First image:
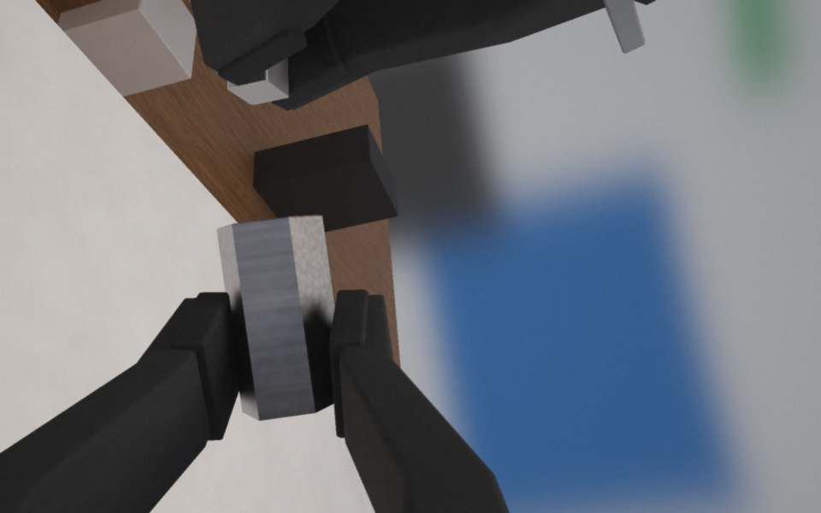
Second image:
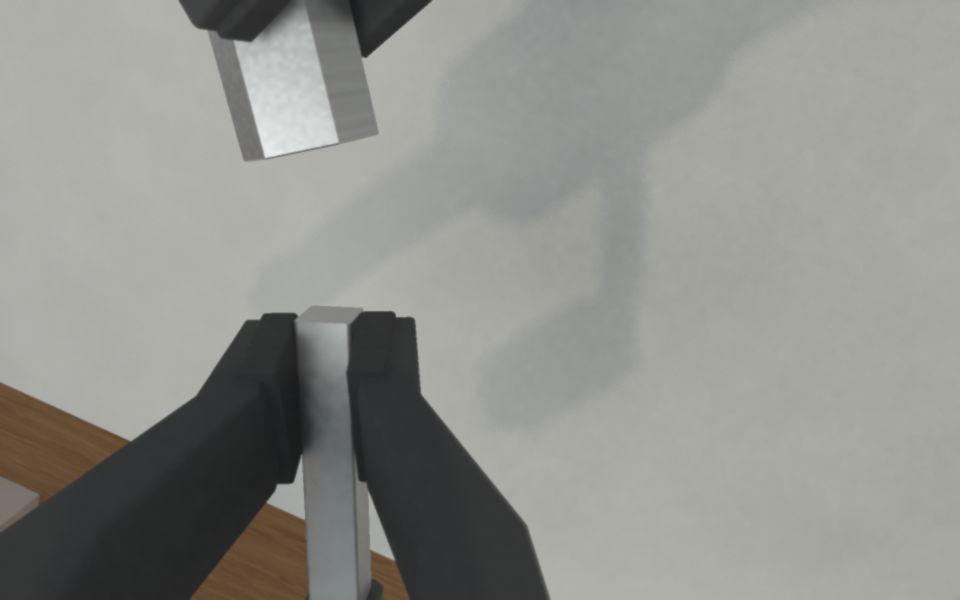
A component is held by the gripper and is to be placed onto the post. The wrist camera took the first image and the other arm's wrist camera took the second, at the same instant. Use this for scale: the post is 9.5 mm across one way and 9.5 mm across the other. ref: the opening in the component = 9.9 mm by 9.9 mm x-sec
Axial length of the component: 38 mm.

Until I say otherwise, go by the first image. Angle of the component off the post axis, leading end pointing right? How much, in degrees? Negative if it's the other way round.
-7
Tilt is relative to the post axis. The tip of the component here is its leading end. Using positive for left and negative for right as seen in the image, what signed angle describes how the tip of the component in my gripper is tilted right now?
7°
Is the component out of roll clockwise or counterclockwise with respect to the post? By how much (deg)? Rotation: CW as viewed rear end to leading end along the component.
clockwise, 20°
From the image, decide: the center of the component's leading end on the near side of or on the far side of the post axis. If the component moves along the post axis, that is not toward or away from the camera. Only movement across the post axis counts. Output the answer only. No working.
far side
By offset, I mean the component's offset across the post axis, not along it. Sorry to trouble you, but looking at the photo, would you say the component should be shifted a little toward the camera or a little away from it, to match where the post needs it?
toward
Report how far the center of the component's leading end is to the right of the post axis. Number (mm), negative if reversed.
1.8
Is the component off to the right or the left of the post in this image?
The right
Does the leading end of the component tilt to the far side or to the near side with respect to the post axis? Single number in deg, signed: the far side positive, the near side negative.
-10
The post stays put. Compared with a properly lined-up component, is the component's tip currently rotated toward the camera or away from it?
The tip is rotated 10° toward the camera.
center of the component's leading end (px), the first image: (269, 221)
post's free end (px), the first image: (258, 93)
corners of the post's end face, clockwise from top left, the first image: (226, 88), (266, 79), (290, 97), (251, 105)
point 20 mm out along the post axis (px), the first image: (260, 184)
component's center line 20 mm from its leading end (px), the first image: (282, 317)
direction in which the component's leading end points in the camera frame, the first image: [-0.13, -0.99, -0.02]
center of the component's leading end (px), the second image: (311, 148)
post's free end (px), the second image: (330, 314)
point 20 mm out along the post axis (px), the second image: (325, 196)
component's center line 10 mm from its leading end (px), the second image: (295, 84)
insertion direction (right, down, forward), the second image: [-0.02, 0.96, 0.27]
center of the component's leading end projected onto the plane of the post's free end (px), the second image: (319, 315)
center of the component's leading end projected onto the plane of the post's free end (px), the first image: (267, 94)
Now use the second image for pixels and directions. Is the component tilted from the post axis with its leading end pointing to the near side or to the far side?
near side
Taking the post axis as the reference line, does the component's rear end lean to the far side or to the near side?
far side
